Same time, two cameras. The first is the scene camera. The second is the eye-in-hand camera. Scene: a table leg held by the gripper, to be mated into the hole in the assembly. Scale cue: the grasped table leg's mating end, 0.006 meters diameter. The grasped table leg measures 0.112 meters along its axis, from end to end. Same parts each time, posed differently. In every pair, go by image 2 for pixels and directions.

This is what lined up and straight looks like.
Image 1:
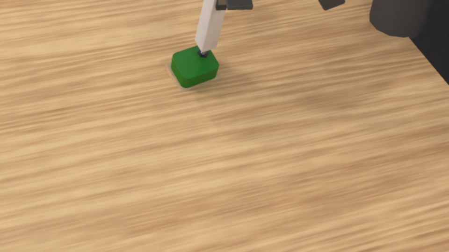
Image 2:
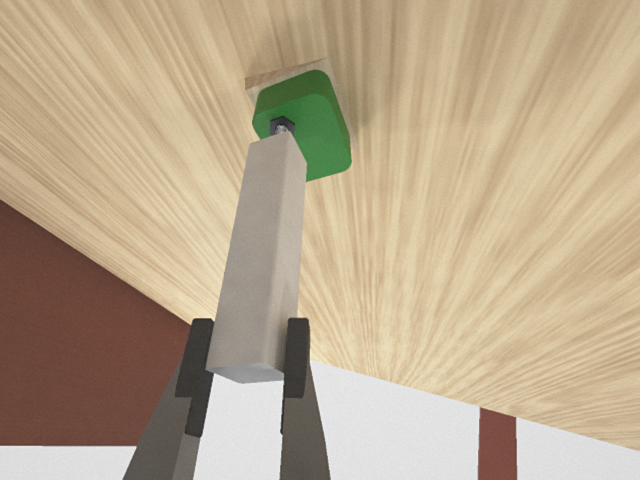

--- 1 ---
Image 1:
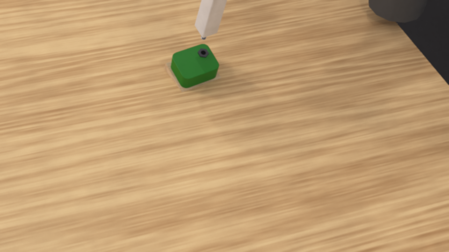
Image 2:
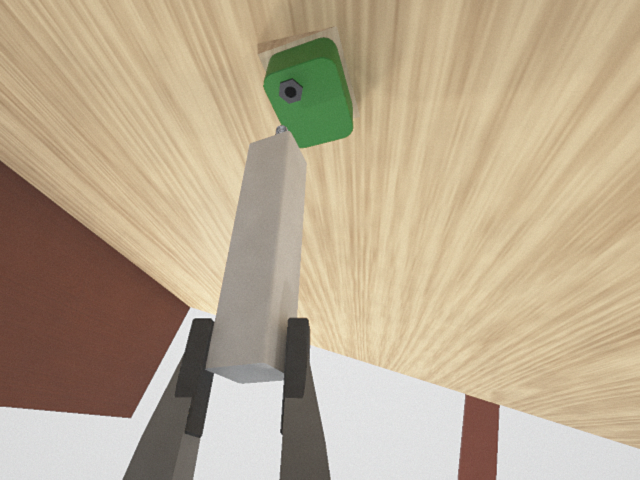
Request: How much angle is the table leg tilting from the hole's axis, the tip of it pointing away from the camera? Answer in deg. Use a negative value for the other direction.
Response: 2
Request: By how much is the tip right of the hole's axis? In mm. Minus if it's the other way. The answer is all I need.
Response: -1.1
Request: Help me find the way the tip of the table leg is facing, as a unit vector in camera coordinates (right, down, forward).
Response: [0.01, -0.81, 0.59]

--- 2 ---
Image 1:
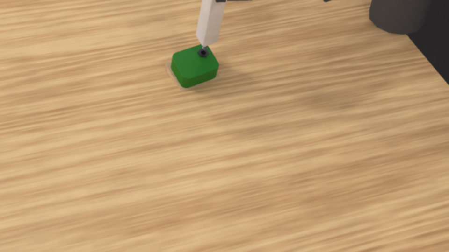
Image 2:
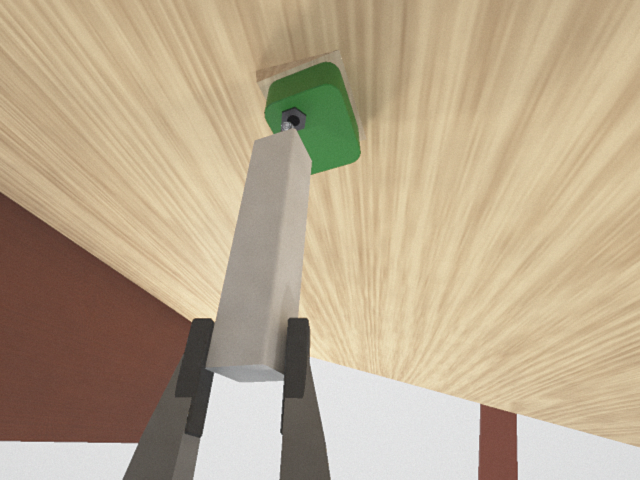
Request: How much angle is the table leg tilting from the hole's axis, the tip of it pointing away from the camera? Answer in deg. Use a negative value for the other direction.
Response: -1
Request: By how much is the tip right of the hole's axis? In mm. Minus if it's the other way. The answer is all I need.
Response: -2.6
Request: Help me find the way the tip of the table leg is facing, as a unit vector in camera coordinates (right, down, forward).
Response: [0.04, -0.82, 0.58]

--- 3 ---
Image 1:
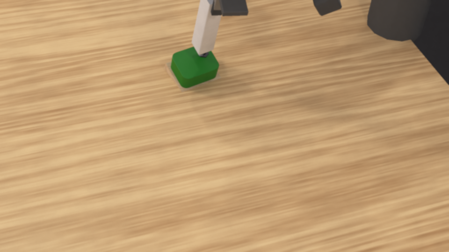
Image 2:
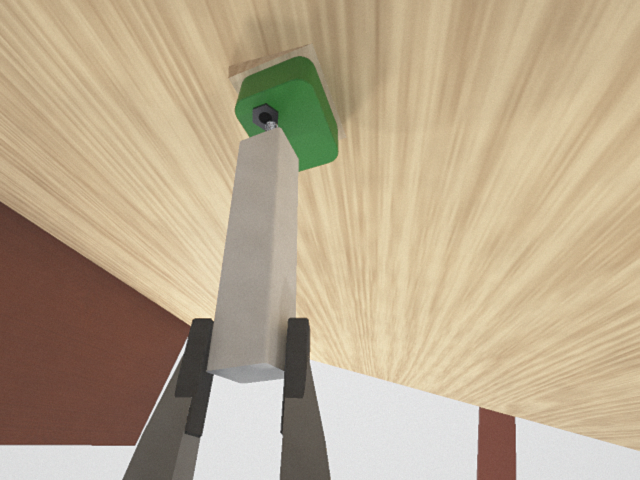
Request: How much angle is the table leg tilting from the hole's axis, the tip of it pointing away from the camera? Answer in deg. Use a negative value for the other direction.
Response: -1
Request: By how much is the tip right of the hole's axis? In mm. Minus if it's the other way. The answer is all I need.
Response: 3.6
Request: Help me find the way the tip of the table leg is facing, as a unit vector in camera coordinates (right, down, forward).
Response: [-0.03, -0.82, 0.57]

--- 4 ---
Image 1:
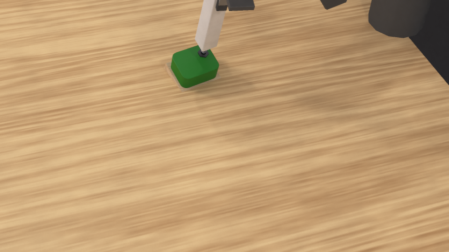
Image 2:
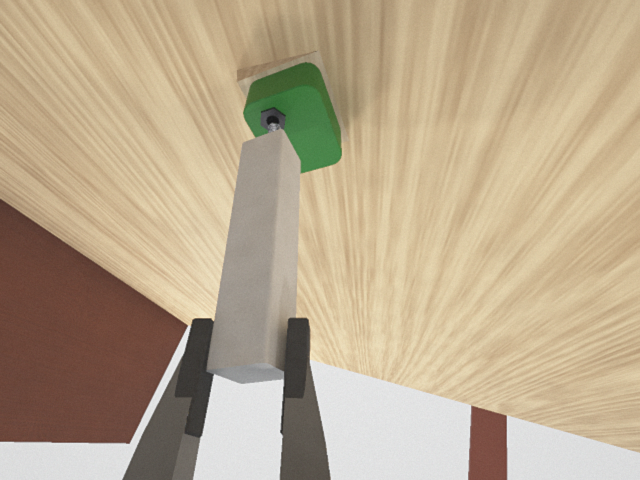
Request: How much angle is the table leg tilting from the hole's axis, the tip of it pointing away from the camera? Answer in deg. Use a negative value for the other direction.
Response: 0
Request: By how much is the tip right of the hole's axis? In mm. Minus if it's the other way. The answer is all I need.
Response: 1.3
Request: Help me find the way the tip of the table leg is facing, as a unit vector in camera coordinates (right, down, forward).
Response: [-0.02, -0.81, 0.58]
